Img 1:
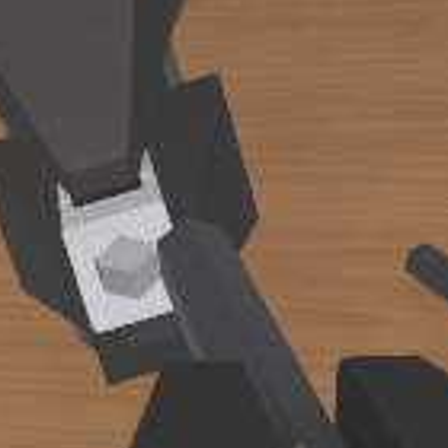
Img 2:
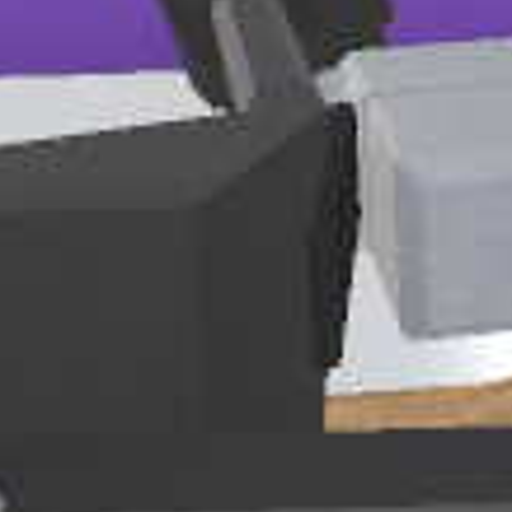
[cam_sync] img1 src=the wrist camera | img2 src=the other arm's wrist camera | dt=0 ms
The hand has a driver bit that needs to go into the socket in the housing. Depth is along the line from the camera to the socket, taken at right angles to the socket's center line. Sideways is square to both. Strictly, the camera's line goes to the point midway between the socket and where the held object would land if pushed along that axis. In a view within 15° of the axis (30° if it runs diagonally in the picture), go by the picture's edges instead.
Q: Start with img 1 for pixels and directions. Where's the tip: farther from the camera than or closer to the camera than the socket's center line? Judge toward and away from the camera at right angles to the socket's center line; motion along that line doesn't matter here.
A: closer

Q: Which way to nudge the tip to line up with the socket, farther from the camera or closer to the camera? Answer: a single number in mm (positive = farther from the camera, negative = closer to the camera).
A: 8.9

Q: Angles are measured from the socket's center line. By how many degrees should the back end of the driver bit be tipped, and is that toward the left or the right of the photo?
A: 2°, toward the left.

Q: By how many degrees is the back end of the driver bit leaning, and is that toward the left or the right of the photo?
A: 2°, toward the right.

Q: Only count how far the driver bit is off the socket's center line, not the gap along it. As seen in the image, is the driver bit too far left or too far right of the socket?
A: Too far right

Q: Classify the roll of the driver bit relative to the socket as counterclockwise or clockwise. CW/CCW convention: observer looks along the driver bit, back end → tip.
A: clockwise

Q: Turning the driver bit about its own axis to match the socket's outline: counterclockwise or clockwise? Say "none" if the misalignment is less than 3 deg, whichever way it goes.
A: counterclockwise
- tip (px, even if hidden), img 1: (192, 252)
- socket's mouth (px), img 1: (128, 267)
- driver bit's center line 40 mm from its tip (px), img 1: (276, 431)
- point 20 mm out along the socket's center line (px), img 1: (143, 335)
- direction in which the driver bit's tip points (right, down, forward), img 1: [-0.07, -0.24, 0.97]
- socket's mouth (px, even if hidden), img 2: (437, 123)
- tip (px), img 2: (286, 122)
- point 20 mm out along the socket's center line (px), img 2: (395, 50)
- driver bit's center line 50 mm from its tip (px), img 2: (244, 5)
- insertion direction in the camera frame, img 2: [0.18, 0.25, -0.95]
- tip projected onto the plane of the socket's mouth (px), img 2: (319, 227)
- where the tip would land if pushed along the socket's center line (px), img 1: (166, 177)

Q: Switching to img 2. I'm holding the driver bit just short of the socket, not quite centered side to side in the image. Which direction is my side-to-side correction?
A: Rightward.

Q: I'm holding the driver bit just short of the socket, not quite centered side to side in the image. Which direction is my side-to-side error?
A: Leftward.

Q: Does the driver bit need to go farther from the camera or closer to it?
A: Closer to the camera, by 3.6 mm.

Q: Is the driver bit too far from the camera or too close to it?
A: Too far from the camera, by 3.6 mm.
